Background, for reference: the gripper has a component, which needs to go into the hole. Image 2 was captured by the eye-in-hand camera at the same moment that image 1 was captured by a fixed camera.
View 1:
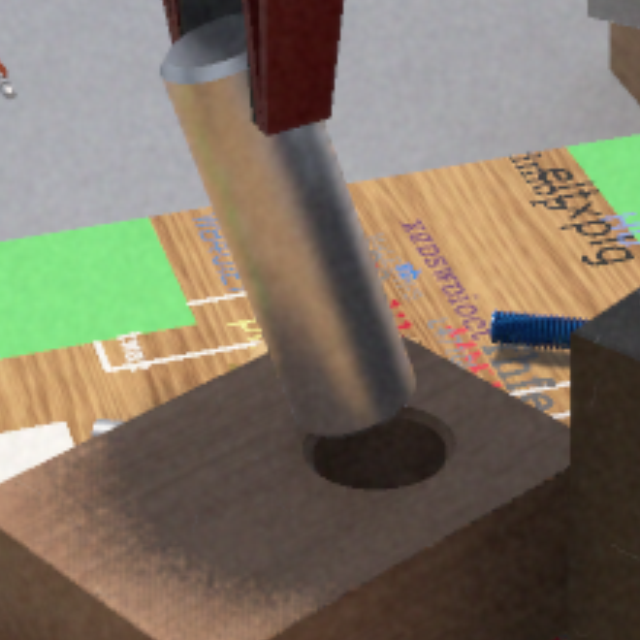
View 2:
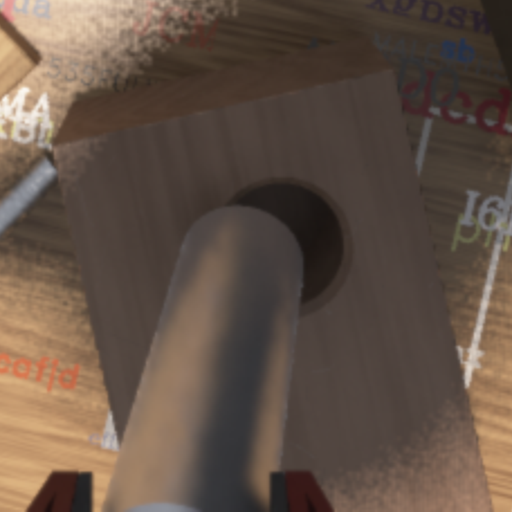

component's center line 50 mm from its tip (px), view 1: [273, 178]
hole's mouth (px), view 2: [281, 248]
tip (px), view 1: [358, 406]
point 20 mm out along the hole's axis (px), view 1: [375, 355]
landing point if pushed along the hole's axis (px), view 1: [359, 426]
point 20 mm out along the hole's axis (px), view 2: [289, 287]
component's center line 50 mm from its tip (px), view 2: [204, 439]
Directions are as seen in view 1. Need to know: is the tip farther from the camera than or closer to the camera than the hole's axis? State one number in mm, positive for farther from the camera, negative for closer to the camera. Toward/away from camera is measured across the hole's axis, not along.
7
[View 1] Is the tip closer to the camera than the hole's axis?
no
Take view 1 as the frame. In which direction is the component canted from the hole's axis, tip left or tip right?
right
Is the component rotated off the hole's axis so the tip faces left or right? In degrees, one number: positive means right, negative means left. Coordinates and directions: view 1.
15
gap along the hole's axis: 4 mm
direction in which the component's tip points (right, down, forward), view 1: [0.30, 0.80, 0.52]
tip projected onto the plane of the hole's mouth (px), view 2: [242, 247]
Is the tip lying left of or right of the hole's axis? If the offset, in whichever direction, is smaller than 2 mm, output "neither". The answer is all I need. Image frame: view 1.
left
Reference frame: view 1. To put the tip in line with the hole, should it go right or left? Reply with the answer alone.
right
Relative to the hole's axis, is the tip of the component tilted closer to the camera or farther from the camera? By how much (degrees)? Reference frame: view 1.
closer, 2°
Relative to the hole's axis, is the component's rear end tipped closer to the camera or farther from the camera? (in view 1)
farther
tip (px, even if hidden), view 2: [243, 255]
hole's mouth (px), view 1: [379, 445]
